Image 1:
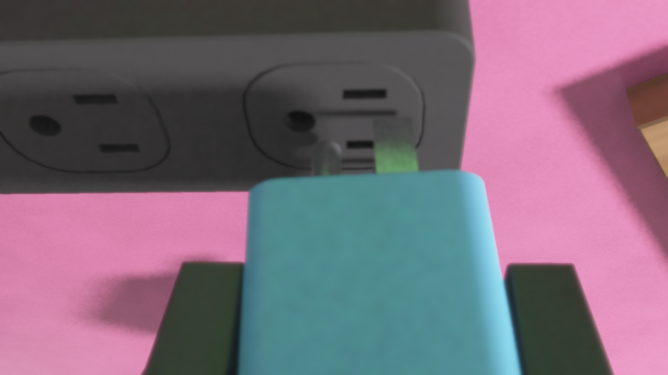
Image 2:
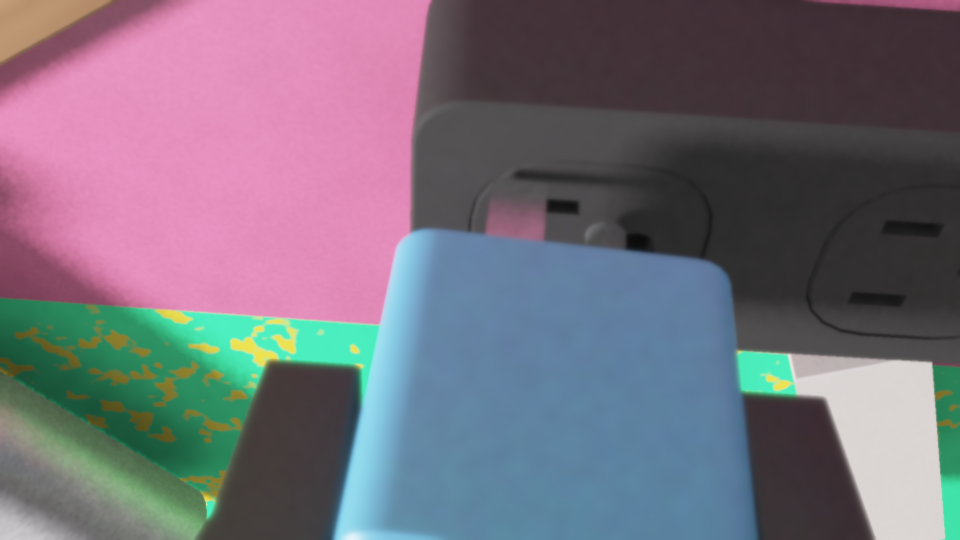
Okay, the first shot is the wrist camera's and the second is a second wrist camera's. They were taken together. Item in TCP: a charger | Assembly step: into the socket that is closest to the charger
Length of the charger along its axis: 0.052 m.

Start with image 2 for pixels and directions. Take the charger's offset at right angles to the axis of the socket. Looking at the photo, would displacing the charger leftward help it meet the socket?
No
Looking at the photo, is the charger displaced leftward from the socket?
Yes
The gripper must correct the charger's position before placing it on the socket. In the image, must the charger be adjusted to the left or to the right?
To the right
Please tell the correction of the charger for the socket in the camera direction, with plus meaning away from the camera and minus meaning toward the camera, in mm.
+5 mm
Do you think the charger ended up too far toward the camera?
Yes
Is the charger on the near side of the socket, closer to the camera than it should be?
Yes
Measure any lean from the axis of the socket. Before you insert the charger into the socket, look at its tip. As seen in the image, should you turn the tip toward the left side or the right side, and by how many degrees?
The left side, 3 degrees
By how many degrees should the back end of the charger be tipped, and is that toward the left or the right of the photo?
3°, toward the right.
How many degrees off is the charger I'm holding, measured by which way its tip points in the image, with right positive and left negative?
3°
